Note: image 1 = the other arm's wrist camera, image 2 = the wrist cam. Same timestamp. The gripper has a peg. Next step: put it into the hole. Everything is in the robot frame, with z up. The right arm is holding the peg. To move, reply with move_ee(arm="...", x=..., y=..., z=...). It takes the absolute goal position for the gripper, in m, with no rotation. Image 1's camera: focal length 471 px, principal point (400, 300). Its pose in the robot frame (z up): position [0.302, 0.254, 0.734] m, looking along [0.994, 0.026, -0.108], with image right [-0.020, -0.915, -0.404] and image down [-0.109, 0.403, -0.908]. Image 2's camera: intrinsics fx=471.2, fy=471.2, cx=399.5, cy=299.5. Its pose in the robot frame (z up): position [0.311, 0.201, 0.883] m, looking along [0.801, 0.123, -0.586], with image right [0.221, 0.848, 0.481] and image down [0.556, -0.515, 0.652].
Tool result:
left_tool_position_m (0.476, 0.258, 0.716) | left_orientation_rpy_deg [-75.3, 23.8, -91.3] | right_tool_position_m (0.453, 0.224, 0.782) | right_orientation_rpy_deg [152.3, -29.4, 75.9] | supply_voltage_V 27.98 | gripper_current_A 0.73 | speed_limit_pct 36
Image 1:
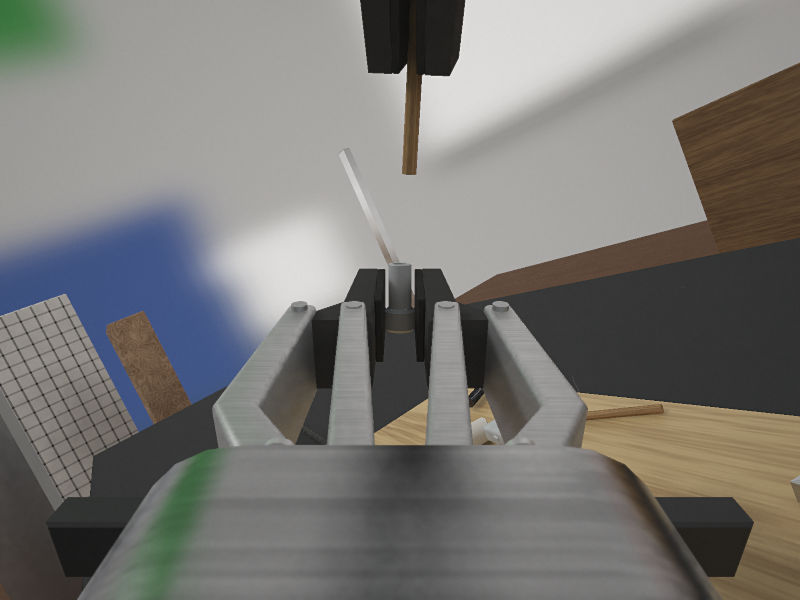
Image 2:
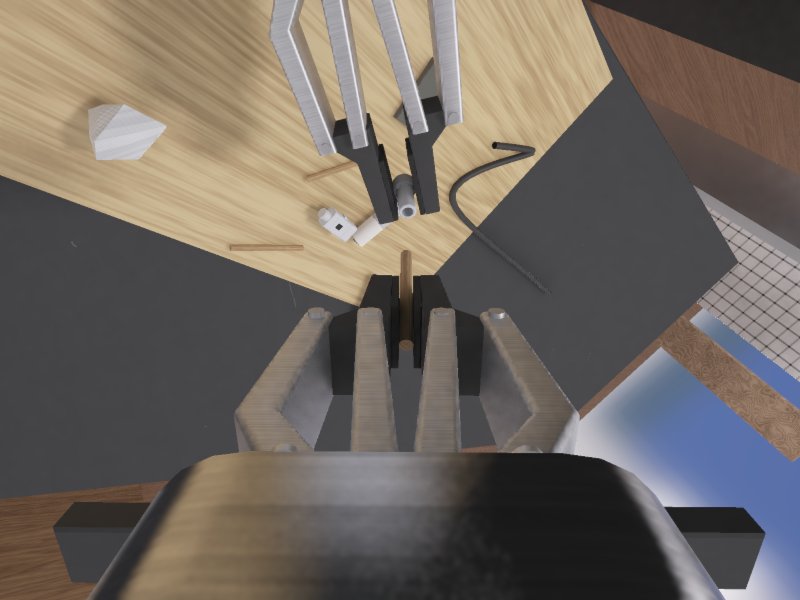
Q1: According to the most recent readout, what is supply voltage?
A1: 27.98 V
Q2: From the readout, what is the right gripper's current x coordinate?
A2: 0.453
